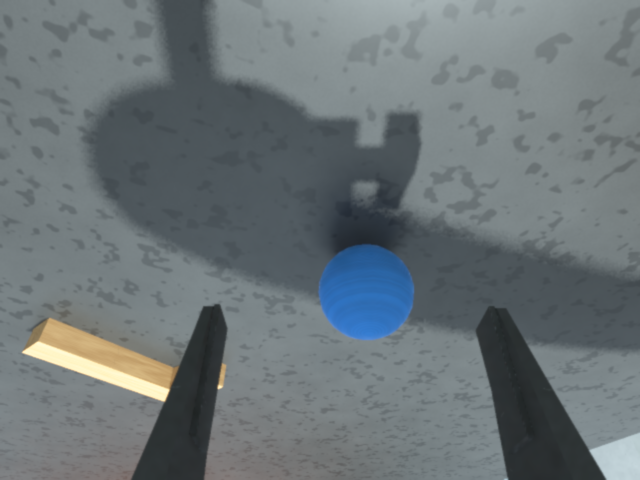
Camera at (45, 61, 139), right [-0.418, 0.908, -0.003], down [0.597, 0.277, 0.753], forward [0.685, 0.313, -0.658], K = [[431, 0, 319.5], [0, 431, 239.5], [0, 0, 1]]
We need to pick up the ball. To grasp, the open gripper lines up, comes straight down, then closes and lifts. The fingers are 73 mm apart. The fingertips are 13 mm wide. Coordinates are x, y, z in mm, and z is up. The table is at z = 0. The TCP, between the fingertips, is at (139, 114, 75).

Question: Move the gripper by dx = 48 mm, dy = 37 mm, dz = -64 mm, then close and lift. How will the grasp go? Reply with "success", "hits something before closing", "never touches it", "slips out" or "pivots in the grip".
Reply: success

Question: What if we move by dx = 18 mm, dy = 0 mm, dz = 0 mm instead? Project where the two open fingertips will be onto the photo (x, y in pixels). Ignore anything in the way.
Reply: (208, 343) and (442, 345)

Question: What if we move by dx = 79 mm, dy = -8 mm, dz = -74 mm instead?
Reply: (189, 260) and (330, 261)
